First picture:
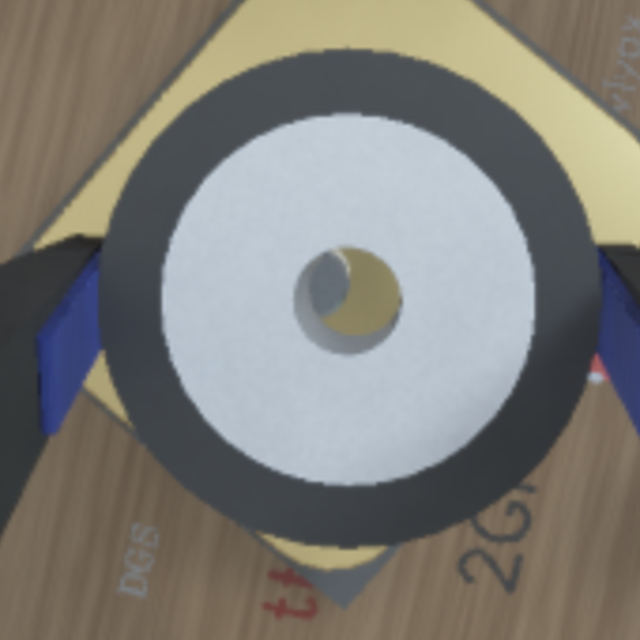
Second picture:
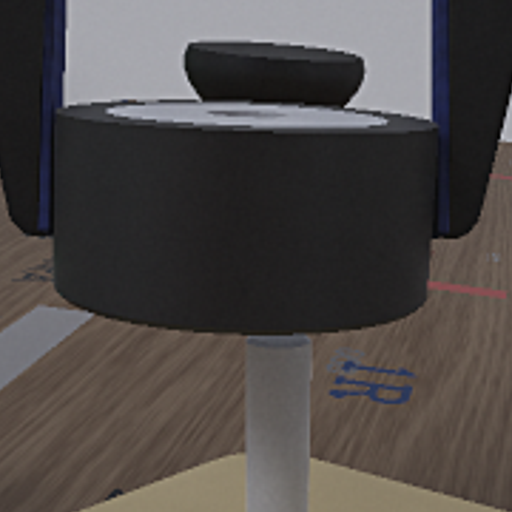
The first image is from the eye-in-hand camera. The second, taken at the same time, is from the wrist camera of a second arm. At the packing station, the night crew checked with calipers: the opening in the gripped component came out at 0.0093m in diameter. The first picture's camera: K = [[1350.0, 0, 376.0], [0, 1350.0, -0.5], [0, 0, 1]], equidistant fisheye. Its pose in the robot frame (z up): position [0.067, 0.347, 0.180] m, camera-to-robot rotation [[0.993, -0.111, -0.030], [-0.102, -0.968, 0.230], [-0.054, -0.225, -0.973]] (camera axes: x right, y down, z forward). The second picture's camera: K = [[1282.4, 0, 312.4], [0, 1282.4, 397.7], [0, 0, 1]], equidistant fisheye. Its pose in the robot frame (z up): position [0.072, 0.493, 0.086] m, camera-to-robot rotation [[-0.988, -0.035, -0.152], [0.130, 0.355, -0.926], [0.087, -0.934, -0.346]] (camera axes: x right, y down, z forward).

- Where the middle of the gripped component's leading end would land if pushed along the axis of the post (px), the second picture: (240, 334)
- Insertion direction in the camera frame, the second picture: [-0.01, 0.96, 0.29]
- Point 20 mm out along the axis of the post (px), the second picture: (279, 165)
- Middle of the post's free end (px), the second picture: (278, 335)
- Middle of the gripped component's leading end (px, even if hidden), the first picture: (355, 289)
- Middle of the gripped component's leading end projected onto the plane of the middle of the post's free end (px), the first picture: (355, 287)
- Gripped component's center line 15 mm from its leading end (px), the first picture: (349, 297)
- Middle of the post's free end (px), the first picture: (312, 283)
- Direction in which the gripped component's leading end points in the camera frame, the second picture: [-0.05, 0.96, 0.29]
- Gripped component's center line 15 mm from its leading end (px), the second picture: (245, 162)
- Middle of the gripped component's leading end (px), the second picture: (240, 290)
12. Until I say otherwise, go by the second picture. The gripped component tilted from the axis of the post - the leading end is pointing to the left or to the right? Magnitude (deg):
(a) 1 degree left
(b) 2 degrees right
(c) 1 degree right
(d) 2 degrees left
d
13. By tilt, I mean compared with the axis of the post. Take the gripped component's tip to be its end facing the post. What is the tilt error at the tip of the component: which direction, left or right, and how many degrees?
Left, 2°
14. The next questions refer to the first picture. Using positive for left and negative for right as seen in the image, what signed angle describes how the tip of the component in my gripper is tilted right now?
-2°
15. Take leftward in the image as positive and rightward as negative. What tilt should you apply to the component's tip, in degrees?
2°
